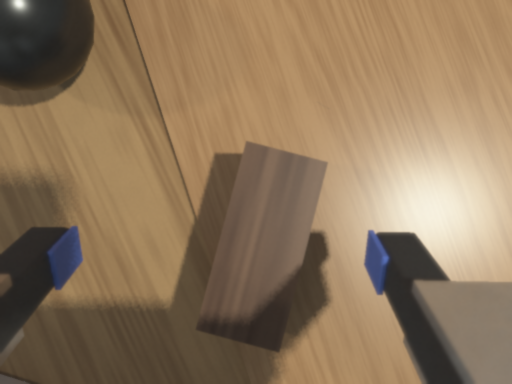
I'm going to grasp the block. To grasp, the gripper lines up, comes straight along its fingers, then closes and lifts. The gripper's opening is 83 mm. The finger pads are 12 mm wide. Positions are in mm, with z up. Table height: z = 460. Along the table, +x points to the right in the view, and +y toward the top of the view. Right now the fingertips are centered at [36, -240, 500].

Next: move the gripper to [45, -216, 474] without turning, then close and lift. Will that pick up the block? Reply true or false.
true

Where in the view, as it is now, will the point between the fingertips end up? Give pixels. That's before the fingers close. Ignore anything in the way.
[255, 173]

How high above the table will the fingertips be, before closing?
14 mm
